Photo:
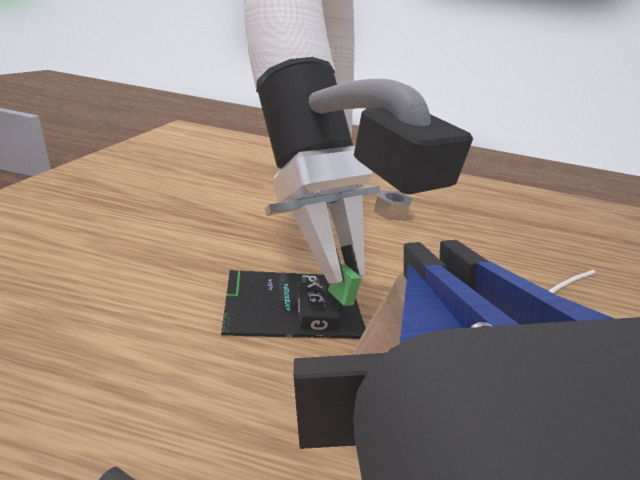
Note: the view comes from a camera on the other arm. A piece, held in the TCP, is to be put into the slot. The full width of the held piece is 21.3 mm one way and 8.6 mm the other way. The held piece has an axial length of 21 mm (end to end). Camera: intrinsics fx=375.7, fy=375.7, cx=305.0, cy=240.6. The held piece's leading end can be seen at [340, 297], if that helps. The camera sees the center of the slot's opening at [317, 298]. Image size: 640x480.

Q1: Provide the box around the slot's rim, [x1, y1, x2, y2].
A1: [309, 288, 327, 309]
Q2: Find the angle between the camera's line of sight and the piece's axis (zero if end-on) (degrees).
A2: 65°
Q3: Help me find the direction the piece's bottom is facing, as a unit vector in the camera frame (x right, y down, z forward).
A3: [-0.25, 0.92, 0.31]
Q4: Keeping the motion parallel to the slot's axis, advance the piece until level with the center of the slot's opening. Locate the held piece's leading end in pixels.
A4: [338, 304]
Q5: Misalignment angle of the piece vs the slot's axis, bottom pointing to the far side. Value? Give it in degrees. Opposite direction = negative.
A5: -13
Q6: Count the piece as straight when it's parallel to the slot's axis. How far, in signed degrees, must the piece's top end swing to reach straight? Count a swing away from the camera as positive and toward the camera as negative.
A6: -13°
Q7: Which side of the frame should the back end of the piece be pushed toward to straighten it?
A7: Left
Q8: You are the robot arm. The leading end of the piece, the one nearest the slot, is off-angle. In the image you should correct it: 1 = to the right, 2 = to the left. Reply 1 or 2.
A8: 1
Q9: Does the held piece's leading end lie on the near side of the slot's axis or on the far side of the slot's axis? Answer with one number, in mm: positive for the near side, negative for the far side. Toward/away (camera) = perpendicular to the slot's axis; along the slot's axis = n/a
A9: 1.1
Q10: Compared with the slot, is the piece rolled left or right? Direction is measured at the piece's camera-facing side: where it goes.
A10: right
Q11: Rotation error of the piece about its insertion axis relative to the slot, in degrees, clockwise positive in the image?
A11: -21
